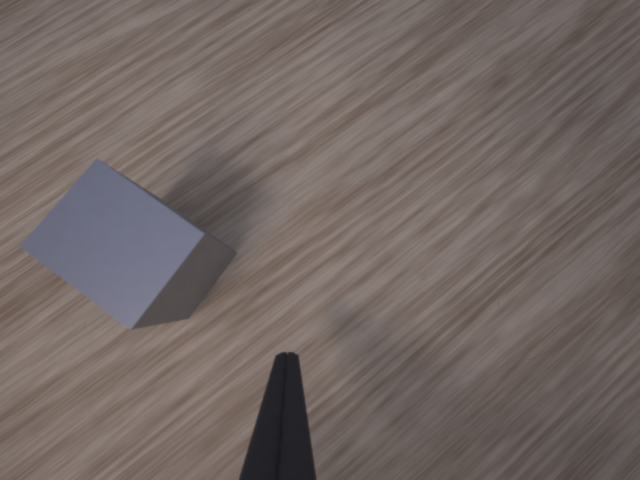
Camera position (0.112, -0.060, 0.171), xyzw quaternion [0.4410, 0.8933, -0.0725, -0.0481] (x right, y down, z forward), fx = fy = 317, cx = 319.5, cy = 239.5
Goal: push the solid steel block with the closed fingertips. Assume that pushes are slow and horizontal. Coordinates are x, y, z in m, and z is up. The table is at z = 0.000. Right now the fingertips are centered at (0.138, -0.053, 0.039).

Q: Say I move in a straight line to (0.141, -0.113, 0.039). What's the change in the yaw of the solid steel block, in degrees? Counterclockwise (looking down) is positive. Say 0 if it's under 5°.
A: 0

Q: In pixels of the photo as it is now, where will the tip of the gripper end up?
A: (169, 272)

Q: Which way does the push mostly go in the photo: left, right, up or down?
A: left

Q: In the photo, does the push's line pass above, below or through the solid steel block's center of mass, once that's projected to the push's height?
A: Through it
